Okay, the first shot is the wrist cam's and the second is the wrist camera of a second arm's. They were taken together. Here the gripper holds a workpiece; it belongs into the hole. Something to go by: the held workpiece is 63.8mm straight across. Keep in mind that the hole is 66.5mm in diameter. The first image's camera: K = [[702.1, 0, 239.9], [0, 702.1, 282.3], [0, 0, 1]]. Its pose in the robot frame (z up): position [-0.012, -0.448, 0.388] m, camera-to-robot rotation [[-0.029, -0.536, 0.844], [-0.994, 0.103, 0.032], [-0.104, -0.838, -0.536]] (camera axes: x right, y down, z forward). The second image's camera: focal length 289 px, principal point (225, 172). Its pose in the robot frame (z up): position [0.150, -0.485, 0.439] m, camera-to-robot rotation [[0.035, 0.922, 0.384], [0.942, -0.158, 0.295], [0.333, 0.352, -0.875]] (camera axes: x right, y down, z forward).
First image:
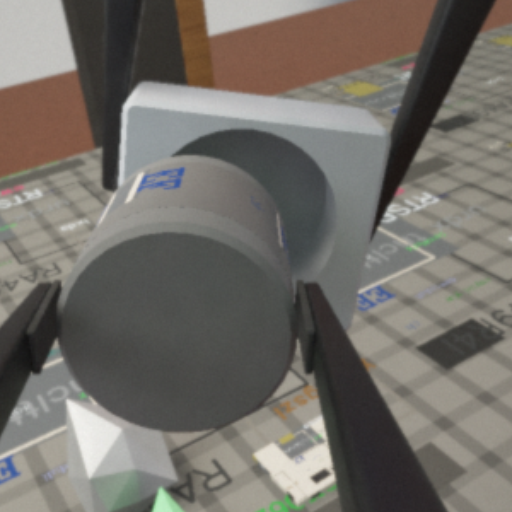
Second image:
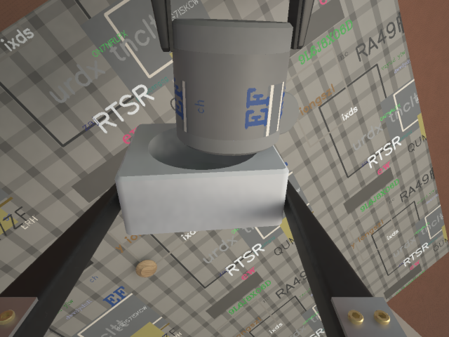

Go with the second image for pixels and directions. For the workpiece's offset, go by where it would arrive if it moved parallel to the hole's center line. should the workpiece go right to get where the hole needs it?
no
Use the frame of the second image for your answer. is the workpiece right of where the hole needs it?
yes
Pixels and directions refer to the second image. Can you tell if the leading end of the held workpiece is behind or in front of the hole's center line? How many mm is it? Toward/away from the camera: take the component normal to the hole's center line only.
Behind, 10 mm
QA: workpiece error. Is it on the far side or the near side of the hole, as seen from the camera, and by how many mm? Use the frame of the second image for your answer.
Far side, 10 mm
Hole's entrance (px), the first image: (240, 225)
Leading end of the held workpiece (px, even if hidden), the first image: (193, 244)
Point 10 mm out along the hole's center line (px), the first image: (241, 236)
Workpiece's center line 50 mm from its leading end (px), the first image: (181, 312)
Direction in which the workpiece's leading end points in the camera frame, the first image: [0.01, -0.43, 0.90]
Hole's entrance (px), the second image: (204, 143)
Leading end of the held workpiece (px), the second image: (227, 135)
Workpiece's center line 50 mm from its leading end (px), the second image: (230, 50)
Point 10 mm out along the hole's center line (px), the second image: (203, 127)
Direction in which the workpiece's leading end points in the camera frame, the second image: [-0.03, 0.88, 0.48]
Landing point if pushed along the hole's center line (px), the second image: (227, 136)
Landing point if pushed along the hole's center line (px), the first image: (193, 243)
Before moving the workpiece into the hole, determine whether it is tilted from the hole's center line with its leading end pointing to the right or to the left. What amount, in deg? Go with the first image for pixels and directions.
Right, 1°
